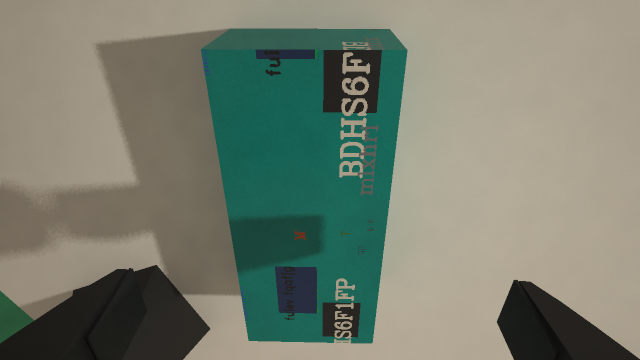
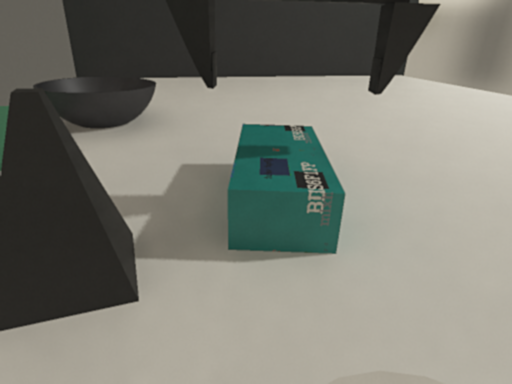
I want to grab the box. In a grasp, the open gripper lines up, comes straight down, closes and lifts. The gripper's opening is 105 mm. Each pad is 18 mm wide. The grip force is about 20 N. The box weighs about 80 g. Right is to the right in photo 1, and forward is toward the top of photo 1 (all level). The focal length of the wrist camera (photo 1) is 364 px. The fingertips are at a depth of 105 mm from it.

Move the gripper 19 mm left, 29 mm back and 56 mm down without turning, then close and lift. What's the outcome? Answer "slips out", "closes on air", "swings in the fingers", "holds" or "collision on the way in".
holds

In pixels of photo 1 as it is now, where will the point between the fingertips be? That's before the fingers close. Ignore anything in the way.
(283, 242)

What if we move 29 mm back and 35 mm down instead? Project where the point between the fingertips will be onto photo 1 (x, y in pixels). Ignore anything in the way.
(323, 276)

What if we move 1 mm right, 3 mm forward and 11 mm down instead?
(325, 260)

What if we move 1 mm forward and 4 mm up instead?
(321, 305)

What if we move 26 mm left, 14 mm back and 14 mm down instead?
(246, 291)

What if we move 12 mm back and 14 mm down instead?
(321, 287)

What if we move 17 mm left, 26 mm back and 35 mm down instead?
(282, 270)

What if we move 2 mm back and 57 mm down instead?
(324, 193)
